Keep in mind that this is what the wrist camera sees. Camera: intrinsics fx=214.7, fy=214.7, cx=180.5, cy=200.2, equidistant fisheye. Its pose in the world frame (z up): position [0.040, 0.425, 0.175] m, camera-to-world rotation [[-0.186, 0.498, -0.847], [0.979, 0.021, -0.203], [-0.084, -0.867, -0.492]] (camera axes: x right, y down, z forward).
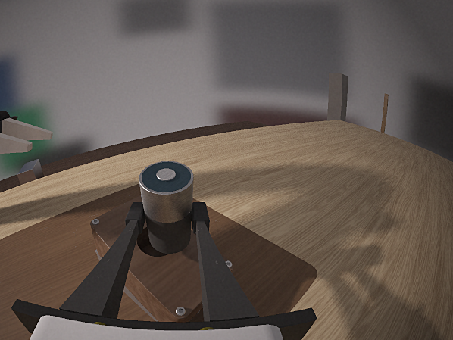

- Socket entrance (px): (156, 240)
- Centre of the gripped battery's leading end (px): (169, 236)
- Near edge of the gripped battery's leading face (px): (168, 254)
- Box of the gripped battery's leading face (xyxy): [149, 221, 190, 253]
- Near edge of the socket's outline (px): (154, 256)
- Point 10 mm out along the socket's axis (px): (157, 232)
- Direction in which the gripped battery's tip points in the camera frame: [0.00, 0.72, 0.69]
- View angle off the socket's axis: 38 deg
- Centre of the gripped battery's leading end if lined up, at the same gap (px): (157, 233)
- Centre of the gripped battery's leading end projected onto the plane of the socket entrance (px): (168, 243)
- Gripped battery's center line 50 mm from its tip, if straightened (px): (177, 187)
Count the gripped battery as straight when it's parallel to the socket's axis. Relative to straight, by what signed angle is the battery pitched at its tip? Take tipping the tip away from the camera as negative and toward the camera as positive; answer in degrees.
-3°
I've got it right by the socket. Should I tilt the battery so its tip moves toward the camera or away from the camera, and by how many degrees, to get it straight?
Tip toward the camera, 3°
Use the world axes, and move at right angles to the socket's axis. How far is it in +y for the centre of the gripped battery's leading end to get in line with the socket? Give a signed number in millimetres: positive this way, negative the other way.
-10.2
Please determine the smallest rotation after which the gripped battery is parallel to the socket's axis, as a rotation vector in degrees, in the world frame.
[-7, -4, 2]
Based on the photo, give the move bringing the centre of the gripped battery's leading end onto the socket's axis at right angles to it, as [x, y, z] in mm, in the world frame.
[0.0, -10.2, 2.7]
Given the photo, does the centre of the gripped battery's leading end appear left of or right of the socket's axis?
Right
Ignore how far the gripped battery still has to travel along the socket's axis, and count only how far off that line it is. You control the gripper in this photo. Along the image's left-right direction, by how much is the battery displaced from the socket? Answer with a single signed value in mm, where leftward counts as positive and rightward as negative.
-10.4 mm
